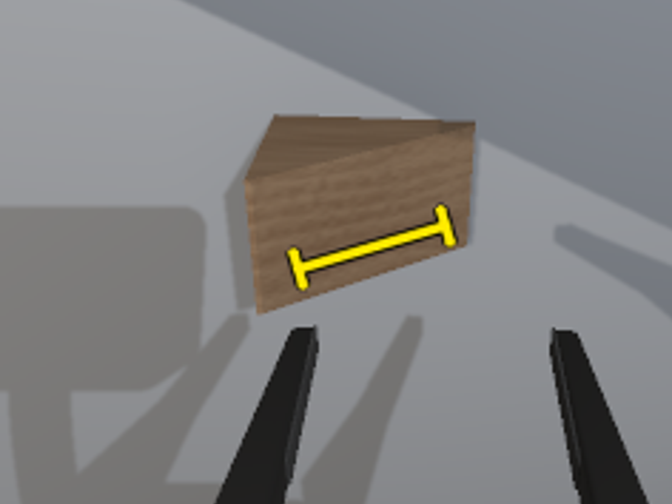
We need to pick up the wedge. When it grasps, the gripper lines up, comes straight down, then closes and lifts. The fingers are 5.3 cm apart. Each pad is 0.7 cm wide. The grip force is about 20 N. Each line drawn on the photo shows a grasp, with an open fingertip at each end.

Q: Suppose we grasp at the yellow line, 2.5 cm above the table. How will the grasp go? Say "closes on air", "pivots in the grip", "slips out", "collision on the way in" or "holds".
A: collision on the way in
